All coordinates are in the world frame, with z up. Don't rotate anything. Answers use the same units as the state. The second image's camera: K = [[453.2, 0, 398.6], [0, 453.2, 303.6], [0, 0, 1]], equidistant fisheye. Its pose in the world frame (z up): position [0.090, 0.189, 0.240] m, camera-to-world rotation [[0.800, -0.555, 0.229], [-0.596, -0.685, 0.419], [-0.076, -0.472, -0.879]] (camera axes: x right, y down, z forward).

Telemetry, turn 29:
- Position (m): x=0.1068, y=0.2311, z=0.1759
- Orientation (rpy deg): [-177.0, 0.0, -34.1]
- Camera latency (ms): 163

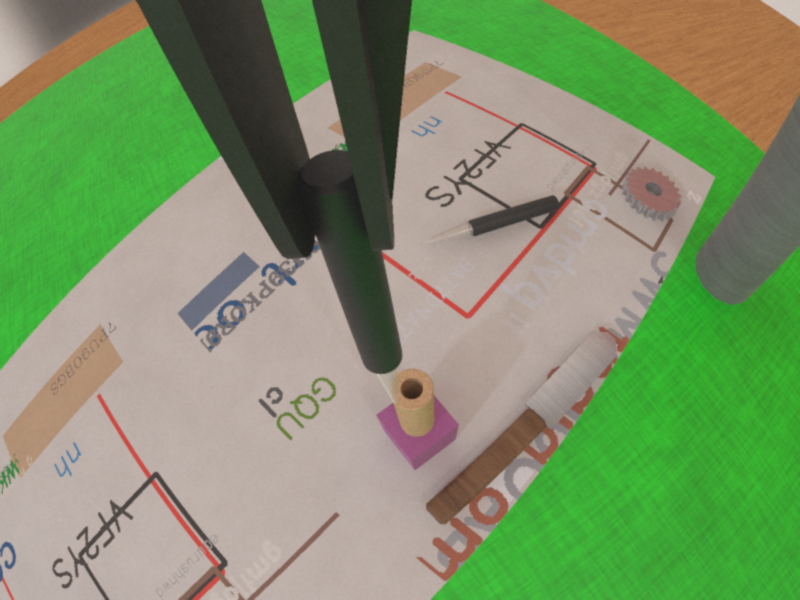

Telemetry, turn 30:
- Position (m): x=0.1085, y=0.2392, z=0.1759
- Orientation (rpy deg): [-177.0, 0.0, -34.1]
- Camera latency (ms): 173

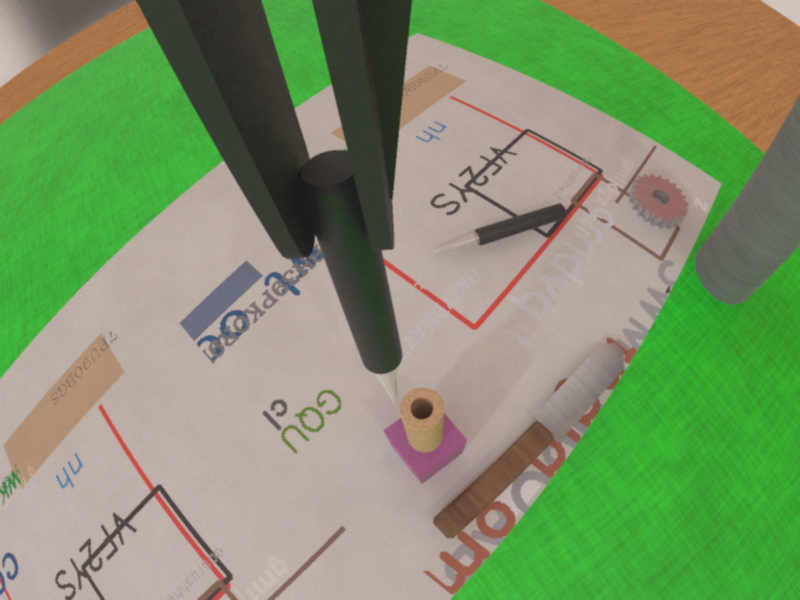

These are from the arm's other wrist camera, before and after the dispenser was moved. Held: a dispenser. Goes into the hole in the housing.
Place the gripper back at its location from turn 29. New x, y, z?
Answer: x=0.1068, y=0.2311, z=0.1759
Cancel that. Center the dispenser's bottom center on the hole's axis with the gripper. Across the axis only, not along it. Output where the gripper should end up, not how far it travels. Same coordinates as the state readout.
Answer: x=0.1151, y=0.2336, z=0.1759
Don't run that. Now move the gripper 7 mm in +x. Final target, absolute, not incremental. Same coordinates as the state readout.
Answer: x=0.1155, y=0.2392, z=0.1759
